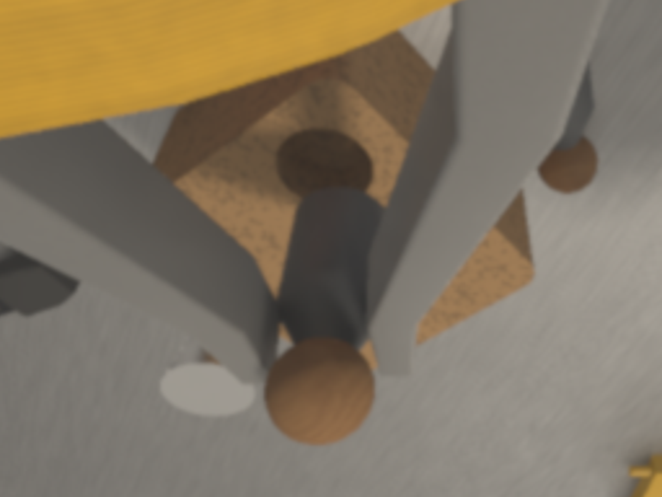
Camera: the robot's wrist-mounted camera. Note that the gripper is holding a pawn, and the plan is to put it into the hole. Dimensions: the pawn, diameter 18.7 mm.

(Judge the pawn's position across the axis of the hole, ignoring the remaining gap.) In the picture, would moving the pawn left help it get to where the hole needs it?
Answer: Yes
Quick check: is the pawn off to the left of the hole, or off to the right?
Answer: It's off to the right.
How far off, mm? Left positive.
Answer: -5 mm
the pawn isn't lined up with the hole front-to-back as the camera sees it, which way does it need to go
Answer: forward, toward the camera
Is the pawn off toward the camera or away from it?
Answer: away
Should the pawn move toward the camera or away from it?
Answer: toward
